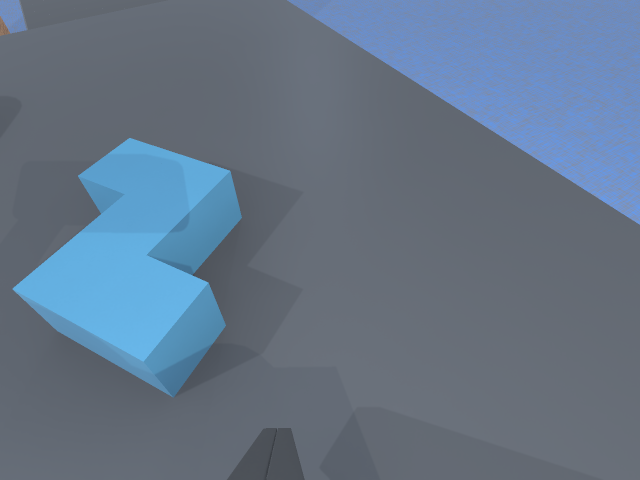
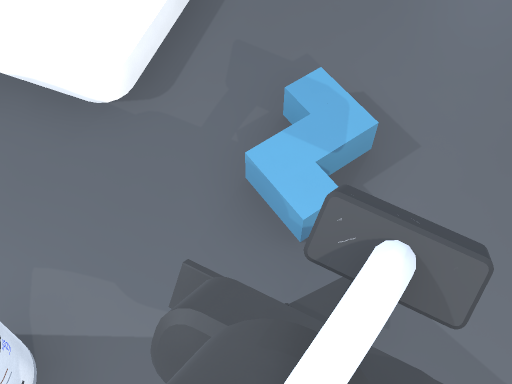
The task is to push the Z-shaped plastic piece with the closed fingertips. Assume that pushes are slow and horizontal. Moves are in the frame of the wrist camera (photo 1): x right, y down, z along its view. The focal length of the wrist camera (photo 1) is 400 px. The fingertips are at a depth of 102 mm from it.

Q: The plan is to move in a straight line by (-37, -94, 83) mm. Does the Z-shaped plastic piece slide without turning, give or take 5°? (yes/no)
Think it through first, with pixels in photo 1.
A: The push goes from (278, 454) to (217, 155).
In photo 1, it goes mostly up.
The center of mass is at (148, 246). Projected to the push's height, it's at (144, 239).
The push's line passes right of the center of mass.
Pushing up, right of the center of mass, turns it counterclockwise.
Answer: no
